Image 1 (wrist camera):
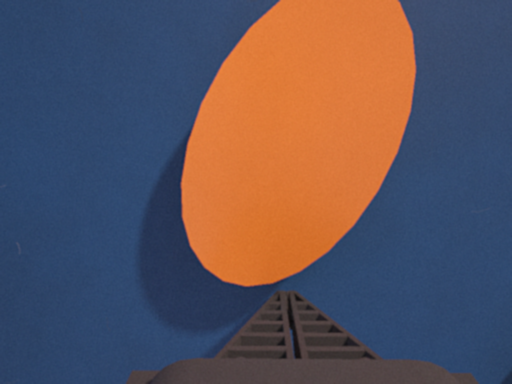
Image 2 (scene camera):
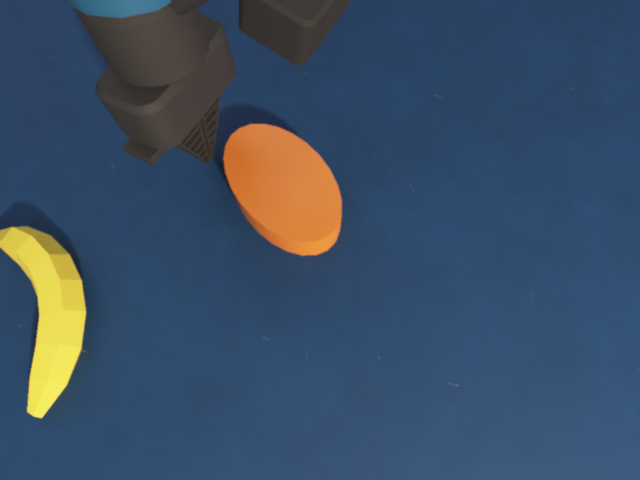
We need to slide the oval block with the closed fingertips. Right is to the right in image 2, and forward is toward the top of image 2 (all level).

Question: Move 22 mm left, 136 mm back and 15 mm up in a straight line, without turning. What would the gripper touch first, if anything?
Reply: Nothing
